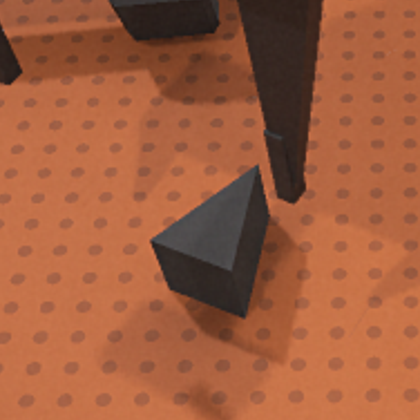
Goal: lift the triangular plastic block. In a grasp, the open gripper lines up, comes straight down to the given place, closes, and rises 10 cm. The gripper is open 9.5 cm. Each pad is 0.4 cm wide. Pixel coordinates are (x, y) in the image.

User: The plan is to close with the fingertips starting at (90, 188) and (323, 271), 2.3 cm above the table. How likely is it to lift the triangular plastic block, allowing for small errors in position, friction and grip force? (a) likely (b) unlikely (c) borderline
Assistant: a
